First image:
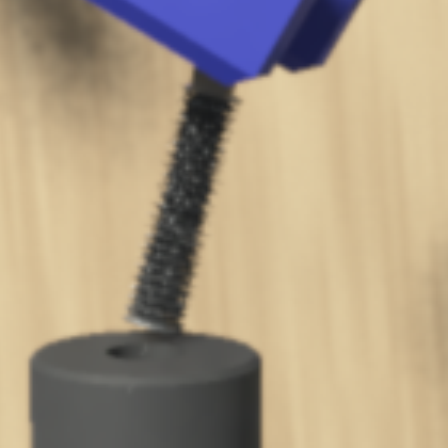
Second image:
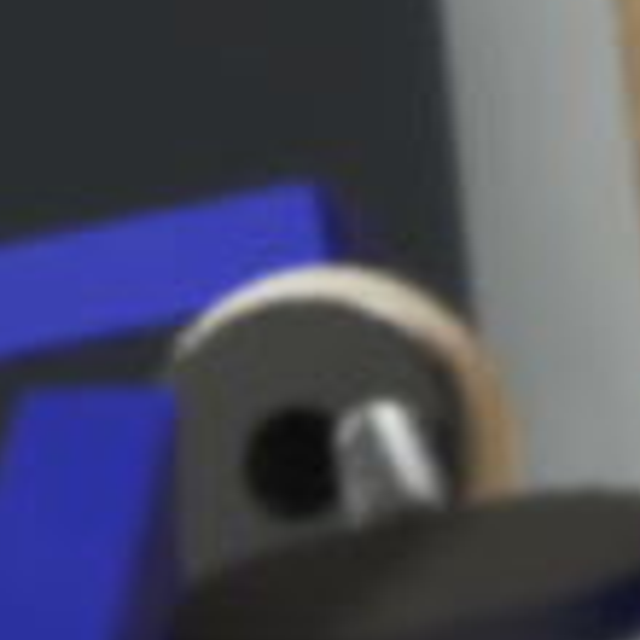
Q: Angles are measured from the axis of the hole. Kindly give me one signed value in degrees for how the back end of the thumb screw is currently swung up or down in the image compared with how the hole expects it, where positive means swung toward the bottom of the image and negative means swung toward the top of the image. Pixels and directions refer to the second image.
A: +13°
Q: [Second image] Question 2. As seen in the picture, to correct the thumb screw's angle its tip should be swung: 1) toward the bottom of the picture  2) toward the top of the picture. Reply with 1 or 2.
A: 1
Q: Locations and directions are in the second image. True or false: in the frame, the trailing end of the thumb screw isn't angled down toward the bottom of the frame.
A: False
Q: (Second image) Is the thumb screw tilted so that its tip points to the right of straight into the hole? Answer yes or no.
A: no
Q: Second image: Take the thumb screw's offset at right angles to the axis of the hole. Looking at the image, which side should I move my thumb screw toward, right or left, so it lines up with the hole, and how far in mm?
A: Left, 3.6 mm
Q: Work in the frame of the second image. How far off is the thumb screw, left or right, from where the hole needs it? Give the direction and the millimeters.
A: 3.6 mm right
